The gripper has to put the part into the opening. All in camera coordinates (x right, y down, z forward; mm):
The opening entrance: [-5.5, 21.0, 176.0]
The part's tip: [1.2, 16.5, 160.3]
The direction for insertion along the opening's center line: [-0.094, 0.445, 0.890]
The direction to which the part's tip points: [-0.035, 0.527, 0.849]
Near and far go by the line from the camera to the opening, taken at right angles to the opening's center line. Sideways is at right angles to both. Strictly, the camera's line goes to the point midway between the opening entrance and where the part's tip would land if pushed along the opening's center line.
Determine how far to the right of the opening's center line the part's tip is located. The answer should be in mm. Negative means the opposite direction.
5.7
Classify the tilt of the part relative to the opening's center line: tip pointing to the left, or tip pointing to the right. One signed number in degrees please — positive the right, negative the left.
4
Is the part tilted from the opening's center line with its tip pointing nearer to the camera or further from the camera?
nearer
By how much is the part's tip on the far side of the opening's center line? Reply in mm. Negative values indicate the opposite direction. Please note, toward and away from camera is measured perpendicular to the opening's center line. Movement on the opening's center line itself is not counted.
-1.9
